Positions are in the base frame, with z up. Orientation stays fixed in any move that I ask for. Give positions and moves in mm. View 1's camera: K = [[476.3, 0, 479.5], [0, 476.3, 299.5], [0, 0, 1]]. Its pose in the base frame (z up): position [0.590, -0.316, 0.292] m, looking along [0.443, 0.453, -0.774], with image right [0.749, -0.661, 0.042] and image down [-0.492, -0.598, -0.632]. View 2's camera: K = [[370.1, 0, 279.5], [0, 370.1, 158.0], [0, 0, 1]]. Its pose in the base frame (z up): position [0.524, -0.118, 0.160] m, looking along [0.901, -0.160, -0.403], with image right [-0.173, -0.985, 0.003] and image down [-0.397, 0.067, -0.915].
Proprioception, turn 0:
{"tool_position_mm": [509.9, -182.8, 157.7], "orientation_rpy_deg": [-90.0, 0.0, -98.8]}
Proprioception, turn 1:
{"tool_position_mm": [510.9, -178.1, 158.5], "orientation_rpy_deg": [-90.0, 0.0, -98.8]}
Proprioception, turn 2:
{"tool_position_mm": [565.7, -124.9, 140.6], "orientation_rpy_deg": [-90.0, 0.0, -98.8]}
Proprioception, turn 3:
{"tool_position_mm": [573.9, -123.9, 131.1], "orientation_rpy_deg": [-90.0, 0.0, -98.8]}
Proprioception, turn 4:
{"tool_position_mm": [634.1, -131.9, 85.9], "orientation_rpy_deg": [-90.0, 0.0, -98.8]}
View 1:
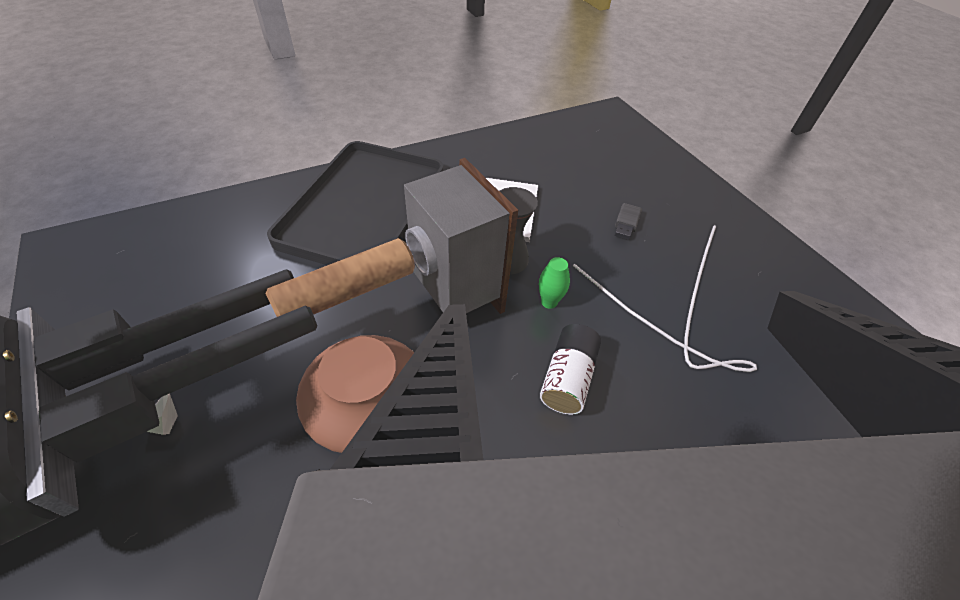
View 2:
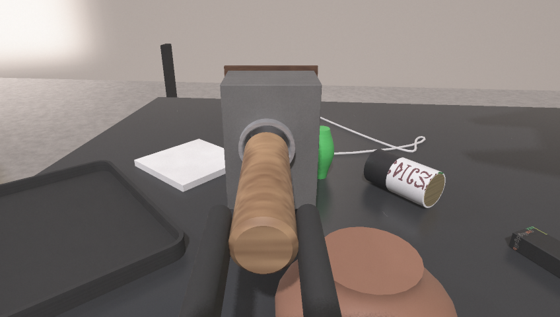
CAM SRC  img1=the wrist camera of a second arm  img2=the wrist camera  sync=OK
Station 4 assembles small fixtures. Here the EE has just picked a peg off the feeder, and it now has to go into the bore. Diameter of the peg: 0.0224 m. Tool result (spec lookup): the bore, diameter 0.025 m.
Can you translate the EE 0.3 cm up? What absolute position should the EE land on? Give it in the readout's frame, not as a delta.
[634.1, -131.9, 88.9]
